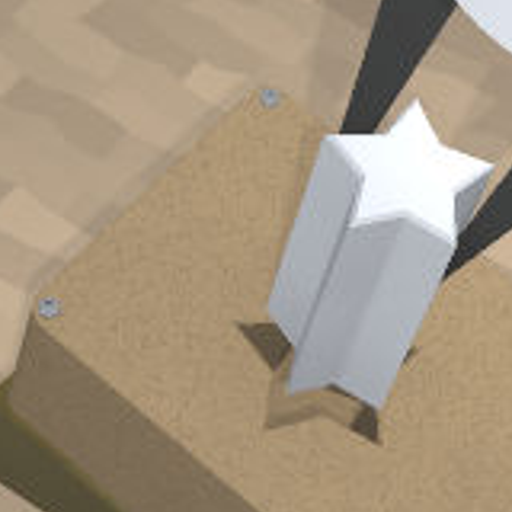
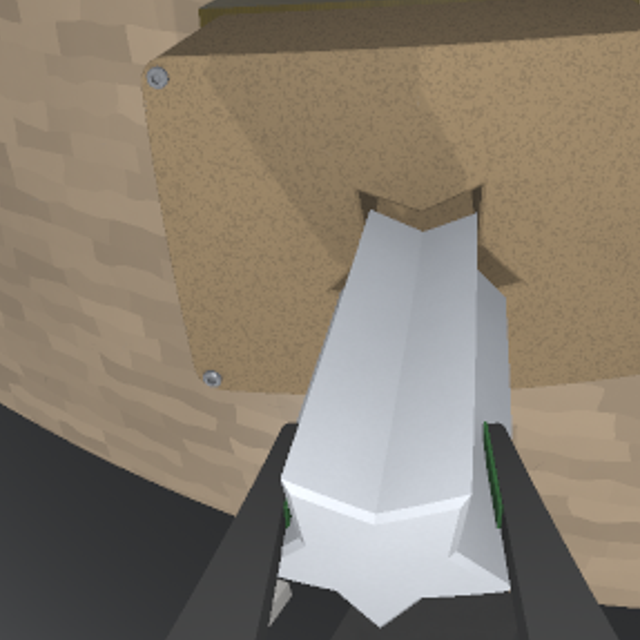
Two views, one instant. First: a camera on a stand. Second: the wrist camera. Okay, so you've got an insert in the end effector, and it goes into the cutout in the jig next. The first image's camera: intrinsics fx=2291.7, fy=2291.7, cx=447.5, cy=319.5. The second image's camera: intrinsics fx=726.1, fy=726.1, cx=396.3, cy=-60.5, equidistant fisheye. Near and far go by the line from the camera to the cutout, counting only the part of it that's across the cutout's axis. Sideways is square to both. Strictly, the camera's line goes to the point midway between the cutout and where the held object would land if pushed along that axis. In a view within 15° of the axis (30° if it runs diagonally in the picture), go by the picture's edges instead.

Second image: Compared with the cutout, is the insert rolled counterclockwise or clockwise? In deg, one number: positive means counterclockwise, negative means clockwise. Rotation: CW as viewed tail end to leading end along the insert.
-3

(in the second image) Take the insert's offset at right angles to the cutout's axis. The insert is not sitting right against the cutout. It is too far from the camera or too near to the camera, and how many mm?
Too near to the camera, by 2.2 mm.

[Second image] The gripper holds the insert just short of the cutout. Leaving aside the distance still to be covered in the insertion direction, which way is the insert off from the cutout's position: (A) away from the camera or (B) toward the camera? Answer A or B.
B

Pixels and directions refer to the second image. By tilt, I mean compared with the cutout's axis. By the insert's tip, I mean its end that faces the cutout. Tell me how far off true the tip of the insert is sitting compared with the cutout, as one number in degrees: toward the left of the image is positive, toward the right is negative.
-3°

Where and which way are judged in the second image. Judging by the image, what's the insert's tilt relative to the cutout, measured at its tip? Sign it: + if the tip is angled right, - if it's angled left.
3°

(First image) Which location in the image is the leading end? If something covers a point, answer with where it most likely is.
[337, 346]

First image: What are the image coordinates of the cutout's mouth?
[326, 363]

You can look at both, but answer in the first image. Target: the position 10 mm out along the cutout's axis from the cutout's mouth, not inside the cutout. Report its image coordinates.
[335, 348]

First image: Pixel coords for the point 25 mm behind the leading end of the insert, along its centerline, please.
[355, 304]

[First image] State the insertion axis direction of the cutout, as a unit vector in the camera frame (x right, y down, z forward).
[-0.27, 0.43, 0.86]

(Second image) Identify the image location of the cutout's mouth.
[424, 263]

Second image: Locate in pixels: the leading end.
[423, 271]

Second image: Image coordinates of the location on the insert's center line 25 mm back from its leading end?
[415, 325]

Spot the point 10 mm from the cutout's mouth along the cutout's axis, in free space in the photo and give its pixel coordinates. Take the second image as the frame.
[424, 282]

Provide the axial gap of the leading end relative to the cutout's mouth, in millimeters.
7.9

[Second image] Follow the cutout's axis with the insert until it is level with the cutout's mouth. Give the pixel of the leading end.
[423, 256]

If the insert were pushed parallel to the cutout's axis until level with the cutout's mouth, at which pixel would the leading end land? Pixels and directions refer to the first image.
[331, 358]
